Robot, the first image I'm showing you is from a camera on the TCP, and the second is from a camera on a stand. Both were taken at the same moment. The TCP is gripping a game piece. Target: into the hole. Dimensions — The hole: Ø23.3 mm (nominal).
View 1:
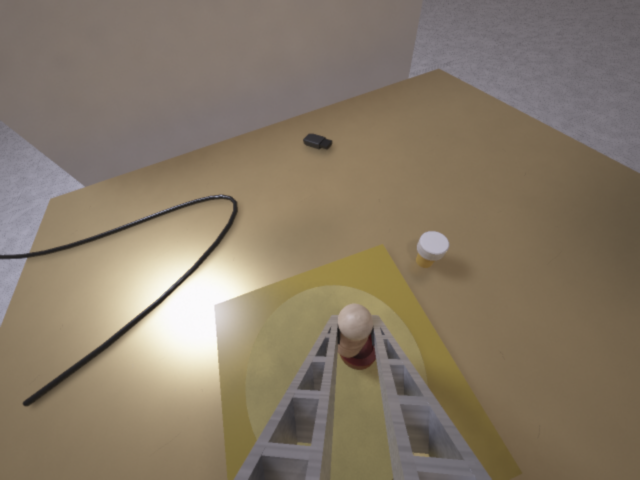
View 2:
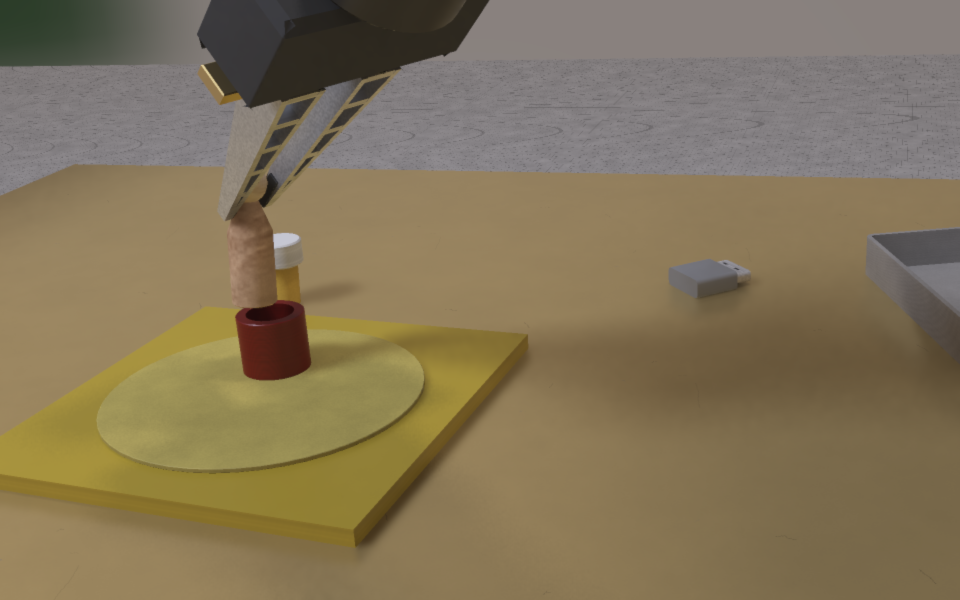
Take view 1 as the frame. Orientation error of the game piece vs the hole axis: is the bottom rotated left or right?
Left
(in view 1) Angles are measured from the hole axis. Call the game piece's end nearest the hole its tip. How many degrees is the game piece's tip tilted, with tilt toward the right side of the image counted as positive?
-5°
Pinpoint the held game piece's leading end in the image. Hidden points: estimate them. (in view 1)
(347, 341)
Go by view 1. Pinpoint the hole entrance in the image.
(358, 342)
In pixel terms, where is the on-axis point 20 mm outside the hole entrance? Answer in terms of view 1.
(359, 336)
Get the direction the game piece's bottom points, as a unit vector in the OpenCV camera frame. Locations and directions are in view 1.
[0.03, 0.56, 0.83]
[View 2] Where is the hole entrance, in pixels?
(269, 312)
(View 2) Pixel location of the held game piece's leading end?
(254, 301)
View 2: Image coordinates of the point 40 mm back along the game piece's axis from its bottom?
(249, 218)
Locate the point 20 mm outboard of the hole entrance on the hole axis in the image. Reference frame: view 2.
(264, 272)
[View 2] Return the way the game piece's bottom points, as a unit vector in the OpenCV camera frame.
[0.01, 0.96, 0.29]
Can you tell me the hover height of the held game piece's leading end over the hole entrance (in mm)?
8 mm
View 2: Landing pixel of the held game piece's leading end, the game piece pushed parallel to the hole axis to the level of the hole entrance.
(257, 318)
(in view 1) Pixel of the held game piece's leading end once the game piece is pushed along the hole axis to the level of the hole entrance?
(347, 343)
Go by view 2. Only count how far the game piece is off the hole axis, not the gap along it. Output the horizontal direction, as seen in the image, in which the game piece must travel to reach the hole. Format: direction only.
right
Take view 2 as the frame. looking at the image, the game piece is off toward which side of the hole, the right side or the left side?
the left side
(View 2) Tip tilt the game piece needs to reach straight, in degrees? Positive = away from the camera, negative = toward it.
+3°
